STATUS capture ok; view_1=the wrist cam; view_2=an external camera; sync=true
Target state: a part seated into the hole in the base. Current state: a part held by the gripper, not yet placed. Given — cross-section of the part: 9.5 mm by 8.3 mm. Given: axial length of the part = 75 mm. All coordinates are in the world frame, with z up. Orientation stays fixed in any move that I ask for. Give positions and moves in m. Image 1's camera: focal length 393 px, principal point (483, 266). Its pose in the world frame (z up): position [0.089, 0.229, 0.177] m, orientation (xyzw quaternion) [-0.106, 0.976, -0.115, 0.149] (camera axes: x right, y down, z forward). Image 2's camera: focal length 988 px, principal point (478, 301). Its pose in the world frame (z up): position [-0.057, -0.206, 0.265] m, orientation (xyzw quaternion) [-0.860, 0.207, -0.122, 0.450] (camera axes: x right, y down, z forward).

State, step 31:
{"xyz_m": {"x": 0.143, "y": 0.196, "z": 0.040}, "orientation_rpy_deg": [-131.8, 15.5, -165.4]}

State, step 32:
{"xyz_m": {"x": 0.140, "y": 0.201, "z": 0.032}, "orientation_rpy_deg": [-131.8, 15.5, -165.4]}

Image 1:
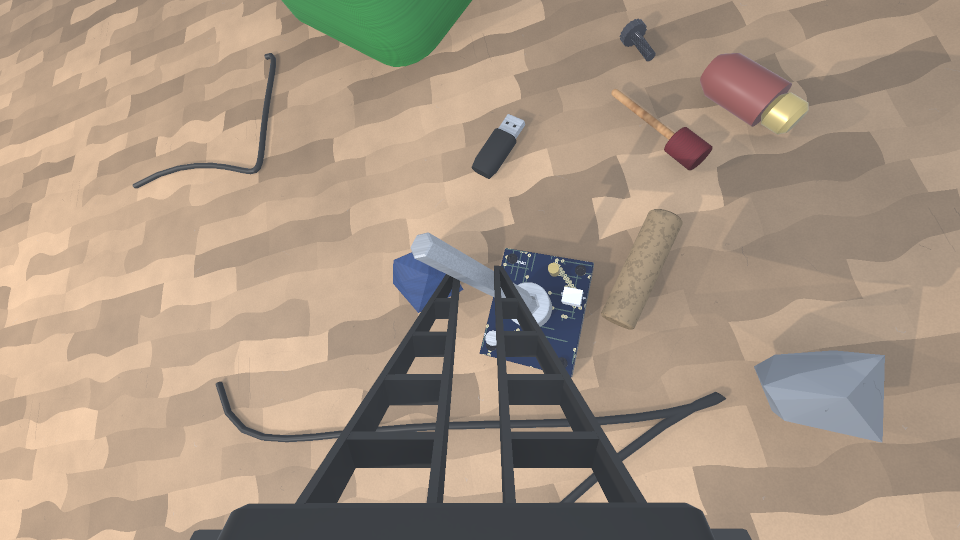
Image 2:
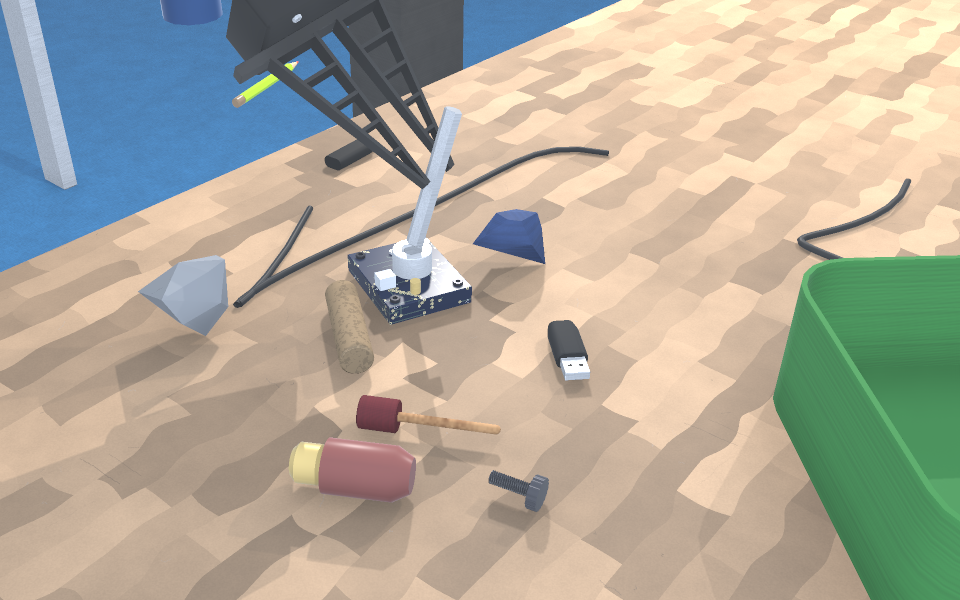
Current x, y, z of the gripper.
{"x": 0.140, "y": 0.201, "z": 0.032}

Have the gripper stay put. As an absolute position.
{"x": 0.140, "y": 0.201, "z": 0.032}
